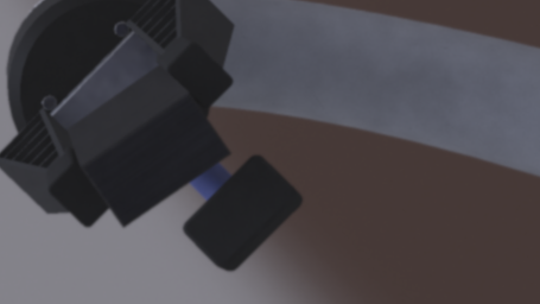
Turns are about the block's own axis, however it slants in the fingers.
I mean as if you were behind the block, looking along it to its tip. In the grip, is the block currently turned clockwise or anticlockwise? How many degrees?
Anticlockwise, 11 degrees

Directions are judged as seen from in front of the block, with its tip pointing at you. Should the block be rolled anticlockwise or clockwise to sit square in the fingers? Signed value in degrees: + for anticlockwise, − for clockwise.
11

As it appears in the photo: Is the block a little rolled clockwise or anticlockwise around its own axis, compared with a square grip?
Clockwise

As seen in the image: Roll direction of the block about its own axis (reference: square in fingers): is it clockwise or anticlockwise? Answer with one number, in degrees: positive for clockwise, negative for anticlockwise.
11

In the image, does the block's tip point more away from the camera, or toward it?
Toward
